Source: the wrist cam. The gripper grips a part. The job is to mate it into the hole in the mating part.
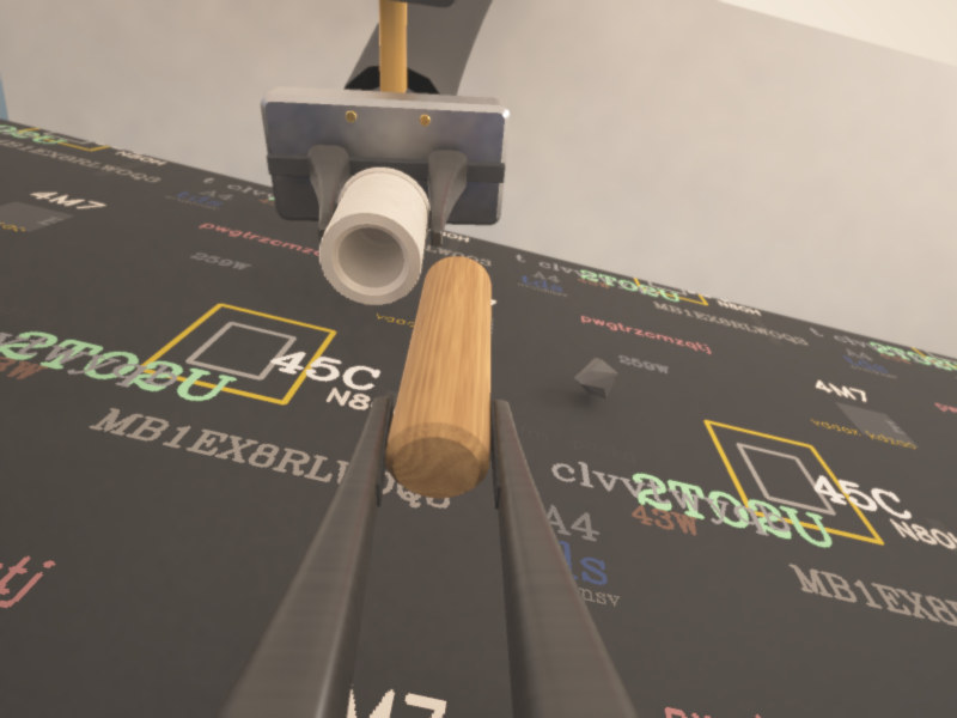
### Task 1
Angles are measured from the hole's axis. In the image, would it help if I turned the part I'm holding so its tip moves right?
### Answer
No
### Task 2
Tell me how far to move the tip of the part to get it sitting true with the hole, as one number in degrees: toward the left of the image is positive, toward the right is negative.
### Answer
3°
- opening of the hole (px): [370, 261]
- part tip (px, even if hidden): [458, 284]
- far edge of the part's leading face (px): [453, 307]
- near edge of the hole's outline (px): [373, 230]
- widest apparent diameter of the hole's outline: 68 px
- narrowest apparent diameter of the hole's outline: 59 px
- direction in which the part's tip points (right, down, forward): [0.02, -0.57, 0.82]
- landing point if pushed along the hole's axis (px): [458, 272]
